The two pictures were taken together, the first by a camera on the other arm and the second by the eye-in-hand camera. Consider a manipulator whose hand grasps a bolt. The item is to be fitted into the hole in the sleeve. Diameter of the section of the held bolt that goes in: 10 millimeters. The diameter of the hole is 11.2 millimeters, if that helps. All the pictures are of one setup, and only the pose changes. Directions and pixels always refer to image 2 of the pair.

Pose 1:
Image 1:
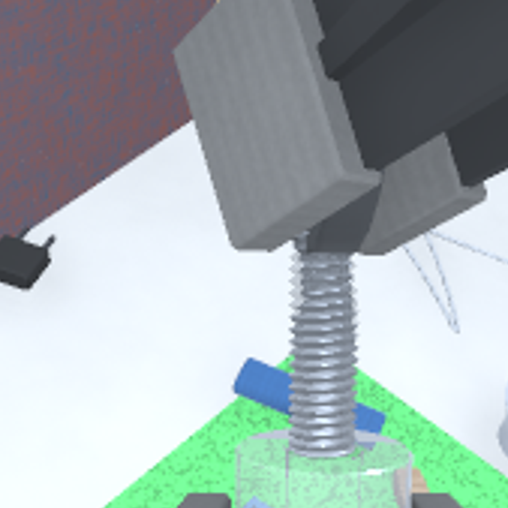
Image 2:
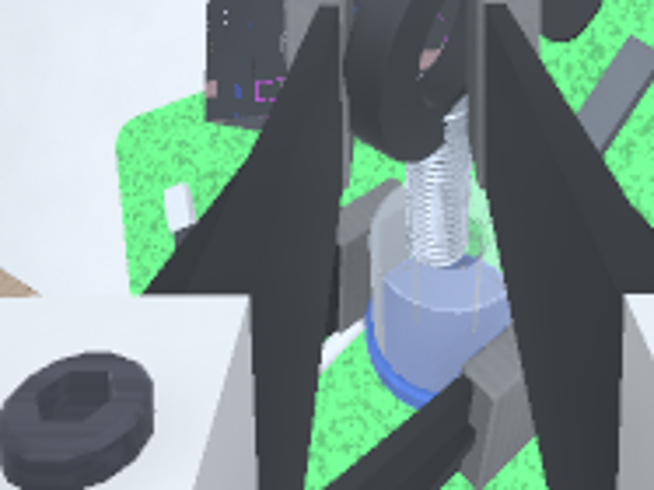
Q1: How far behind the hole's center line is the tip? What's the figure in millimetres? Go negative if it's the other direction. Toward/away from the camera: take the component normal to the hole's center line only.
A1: -1.4
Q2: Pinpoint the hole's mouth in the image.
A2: (449, 236)
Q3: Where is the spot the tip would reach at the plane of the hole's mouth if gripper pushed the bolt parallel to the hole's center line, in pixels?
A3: (437, 242)

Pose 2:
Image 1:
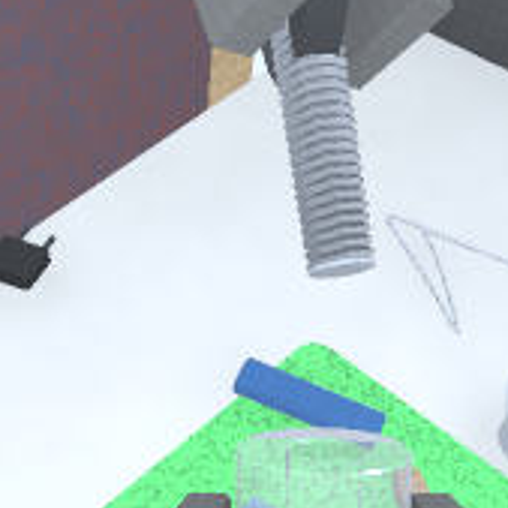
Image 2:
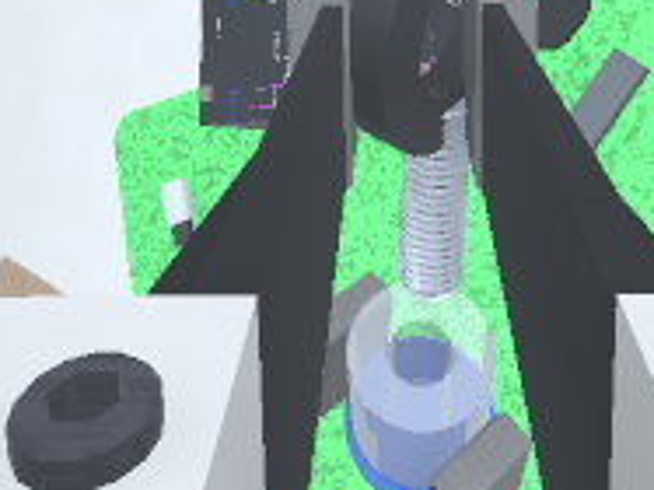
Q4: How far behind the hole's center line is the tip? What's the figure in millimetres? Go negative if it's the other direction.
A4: -1.1
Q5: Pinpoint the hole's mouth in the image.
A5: (421, 349)
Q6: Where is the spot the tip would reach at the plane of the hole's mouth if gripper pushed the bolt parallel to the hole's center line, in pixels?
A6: (428, 356)
